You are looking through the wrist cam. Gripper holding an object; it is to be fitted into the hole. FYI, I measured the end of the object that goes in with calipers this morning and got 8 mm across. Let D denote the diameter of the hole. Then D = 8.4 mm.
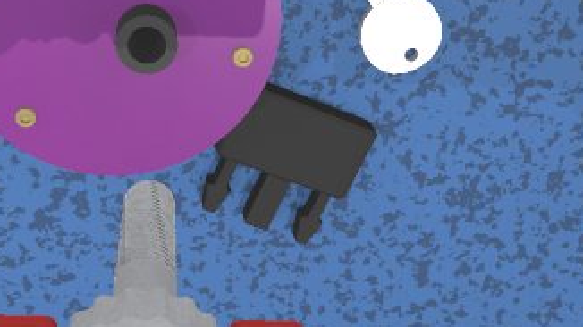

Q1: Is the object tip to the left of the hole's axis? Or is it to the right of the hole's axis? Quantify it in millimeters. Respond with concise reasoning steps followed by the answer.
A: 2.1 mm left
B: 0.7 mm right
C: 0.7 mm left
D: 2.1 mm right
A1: Tip at (149, 203), hole at (146, 45)
Gap along the axis ≈ 65.4 mm
Pushed straight in, it lands at (144, 61)
Its miss has a component of 3.1 px to the left
Scale that way ≈ 4.67 px/mm
Offset = 3.1 / 4.67 = 0.7 mm
Final answer: C
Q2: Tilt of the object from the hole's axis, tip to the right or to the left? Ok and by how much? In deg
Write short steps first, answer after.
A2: Tip at (149, 203)
30 mm back along its center line: (144, 303)
If it were straight, that would be at (152, 318)
The difference has a component of 7.3 px to the left
At about 8.28 px/mm, that's 7.3 / 8.28 = 0.9 mm
Its back end leans asin(0.9 / 30) = 2° that way, so its tip points to the right
Final answer: 2° right
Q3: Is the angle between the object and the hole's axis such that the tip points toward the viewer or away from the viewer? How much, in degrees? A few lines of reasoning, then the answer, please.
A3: If it were straight, the object would be seen about 28° from end-on
It's seen about 24° from end-on
Its back end leans 28 - 24 = 4° toward the viewer, so its tip points away from the viewer
Final answer: 4° away
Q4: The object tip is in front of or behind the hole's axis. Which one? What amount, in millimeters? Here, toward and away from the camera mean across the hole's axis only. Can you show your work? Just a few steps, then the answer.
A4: Tip at (149, 203), hole at (146, 45)
Gap along the axis ≈ 65.4 mm
Pushed straight in, it lands at (144, 61)
Its miss has a component of 16.1 px away from the viewer
Scale that way ≈ 4.4 px/mm
Offset = 16.1 / 4.4 = 3.7 mm
Final answer: 3.7 mm behind
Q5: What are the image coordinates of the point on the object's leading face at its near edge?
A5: (148, 179)
